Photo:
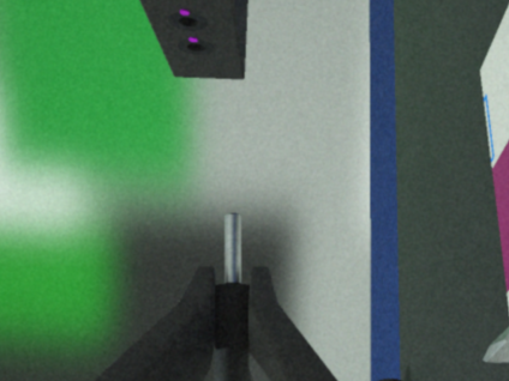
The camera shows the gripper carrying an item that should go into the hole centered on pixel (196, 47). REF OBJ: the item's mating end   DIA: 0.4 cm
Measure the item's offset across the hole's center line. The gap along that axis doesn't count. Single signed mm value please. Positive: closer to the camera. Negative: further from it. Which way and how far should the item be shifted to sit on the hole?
-2.0
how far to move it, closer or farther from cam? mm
farther, 2.0 mm
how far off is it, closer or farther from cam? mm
closer, 2.0 mm
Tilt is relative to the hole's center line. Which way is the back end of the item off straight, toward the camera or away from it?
Toward the camera, by 3.4°.
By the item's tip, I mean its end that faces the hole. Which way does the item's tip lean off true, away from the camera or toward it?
Away
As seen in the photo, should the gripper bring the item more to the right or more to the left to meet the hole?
It should bring it more to the left.
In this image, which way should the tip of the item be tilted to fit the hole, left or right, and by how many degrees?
Right, 2.1 degrees
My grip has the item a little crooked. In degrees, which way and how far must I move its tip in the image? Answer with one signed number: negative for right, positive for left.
-2.1°
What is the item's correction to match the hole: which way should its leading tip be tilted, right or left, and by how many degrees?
Right, 2.1 degrees
